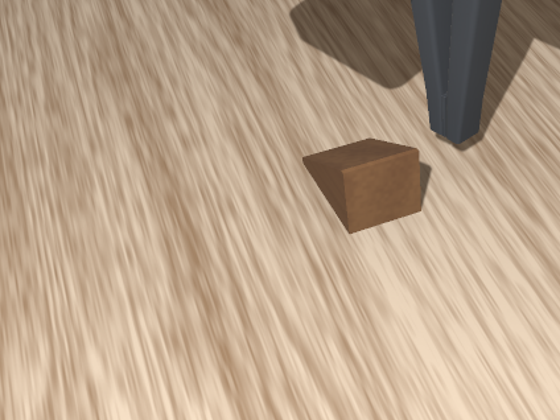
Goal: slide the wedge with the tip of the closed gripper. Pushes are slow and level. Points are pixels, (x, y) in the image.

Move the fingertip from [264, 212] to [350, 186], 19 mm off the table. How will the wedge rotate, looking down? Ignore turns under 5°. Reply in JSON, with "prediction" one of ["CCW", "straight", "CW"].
{"prediction": "CCW"}
